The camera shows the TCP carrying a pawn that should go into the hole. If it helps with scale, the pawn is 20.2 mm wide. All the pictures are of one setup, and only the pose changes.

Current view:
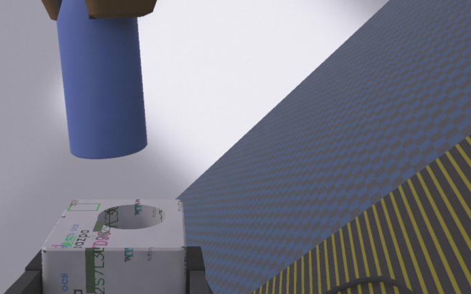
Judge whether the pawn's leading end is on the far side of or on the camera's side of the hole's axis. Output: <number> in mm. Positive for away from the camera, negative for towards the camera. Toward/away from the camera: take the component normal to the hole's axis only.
-13.9
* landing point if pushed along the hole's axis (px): [110, 235]

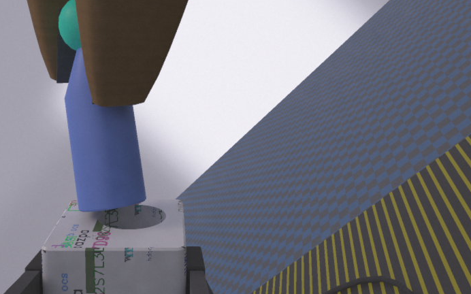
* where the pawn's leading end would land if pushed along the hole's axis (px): [113, 216]
